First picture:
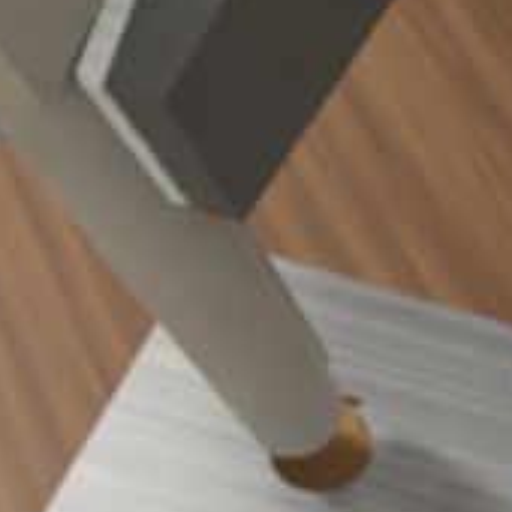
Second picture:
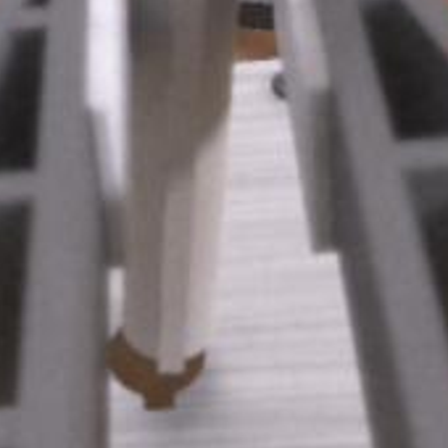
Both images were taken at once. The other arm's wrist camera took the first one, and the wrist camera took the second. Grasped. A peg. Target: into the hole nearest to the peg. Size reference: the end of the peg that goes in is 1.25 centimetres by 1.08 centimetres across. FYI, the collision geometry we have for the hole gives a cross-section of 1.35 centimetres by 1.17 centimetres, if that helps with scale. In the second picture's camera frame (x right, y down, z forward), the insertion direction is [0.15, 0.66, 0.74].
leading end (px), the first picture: [297, 414]
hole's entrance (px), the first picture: [321, 447]
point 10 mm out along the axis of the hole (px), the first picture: [306, 395]
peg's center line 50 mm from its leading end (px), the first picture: [66, 94]
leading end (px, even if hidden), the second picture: [167, 327]
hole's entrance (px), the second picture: [156, 353]
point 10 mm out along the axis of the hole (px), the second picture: [149, 308]
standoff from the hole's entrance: 6 mm
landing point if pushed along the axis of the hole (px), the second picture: [171, 352]
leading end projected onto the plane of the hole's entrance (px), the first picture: [306, 442]
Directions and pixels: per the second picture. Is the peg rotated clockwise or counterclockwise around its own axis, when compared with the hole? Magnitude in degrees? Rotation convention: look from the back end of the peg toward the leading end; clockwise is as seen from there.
0°
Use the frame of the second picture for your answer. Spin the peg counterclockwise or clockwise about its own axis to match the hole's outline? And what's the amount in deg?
0°
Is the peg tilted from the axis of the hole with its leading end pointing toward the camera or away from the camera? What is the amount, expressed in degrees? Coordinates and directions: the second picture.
toward, 9°
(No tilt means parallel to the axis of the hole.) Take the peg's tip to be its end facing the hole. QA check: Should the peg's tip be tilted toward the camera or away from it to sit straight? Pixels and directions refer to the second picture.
The tip should be tilted 9° away from the camera.
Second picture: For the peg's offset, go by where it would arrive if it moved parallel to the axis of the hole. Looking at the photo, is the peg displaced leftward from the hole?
No
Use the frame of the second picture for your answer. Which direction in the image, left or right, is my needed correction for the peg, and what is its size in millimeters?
Left, 2 mm
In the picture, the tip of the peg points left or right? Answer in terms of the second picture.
left
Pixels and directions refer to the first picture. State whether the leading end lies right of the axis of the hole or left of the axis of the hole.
left
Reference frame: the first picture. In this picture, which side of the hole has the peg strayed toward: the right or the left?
It has strayed toward the left.
